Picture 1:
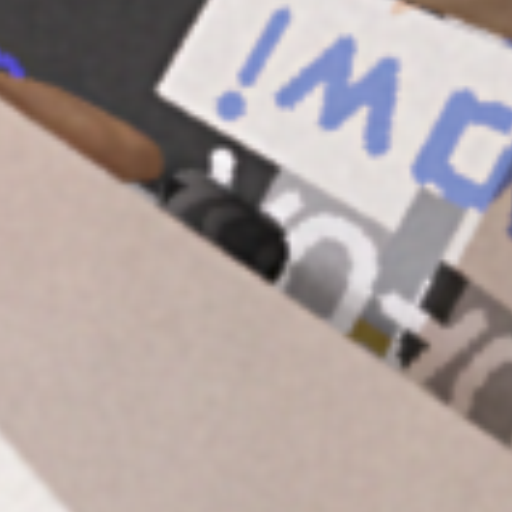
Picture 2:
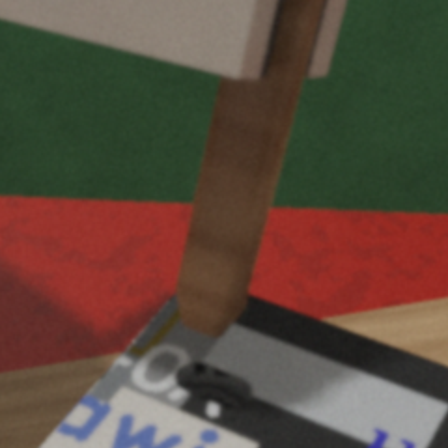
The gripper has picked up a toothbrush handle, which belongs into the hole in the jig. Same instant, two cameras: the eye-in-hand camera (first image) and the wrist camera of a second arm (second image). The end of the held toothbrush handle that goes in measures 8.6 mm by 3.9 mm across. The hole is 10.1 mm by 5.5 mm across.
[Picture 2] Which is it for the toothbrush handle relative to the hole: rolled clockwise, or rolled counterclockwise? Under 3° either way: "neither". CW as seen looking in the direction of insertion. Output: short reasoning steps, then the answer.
Across its leading end, its midline runs from [183, 320] to [221, 336]
Matched to the hole, that would run from [183, 320] to [221, 336]
So it's rolled about 0°
So: neither

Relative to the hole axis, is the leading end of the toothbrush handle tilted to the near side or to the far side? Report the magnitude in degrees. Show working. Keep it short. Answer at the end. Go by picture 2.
If it were straight, the toothbrush handle would be seen about 47° from end-on
It's seen about 66° from end-on
Its tail end leans 66 - 47 = 19° to the far side, so its leading end points to the near side
So: near side, 19°

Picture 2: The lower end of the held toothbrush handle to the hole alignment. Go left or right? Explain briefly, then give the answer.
Leading end at [202, 328], hole at [213, 384]
Gap along the axis ≈ 9.4 mm
Pushed straight in, it lands at [201, 384]
Its miss has a component of 12.1 px left
Scale that way ≈ 8.15 px/mm
Offset = 12.1 / 8.15 = 1.5 mm
So: right

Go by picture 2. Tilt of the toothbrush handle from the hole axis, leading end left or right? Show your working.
Leading end at [202, 328]
20 mm back along its center line: [241, 160]
If it were straight, that would be at [205, 183]
The difference has a component of 36.7 px right
At about 9.68 px/mm, that's 36.7 / 9.68 = 3.8 mm
Its tail end leans asin(3.8 / 20) = 11° that way, so its leading end points left
So: left

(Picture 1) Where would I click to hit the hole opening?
[219, 228]

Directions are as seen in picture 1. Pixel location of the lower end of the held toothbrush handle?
[133, 148]

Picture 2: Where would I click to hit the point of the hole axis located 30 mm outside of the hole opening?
[220, 177]

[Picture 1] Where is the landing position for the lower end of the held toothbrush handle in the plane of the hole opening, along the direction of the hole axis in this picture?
[240, 228]
